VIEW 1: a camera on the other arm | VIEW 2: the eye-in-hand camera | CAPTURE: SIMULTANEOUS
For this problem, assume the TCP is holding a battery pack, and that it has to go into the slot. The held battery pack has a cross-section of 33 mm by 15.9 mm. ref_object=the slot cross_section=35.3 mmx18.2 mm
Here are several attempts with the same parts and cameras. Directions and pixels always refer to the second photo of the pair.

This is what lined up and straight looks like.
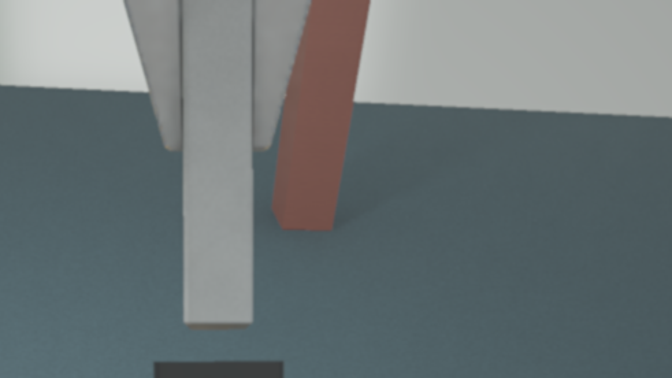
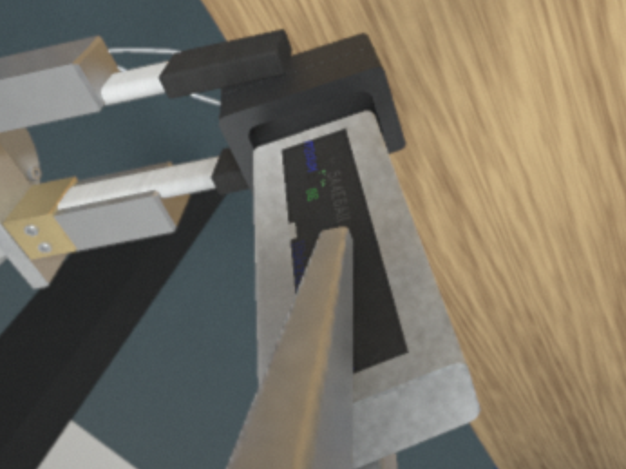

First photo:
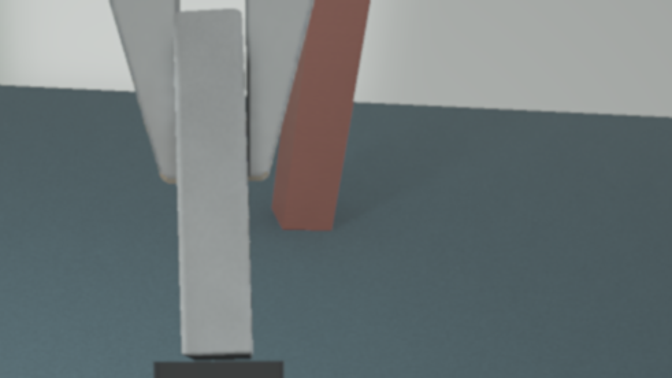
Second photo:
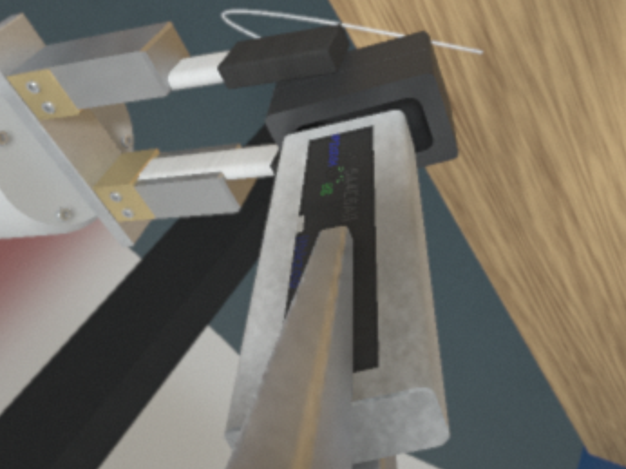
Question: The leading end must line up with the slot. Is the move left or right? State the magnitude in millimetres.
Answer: right, 3.8 mm

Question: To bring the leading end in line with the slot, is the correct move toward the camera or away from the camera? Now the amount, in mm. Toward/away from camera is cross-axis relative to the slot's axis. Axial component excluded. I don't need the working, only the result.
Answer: toward, 2.0 mm

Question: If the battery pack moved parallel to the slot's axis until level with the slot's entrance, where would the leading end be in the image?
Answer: (350, 143)
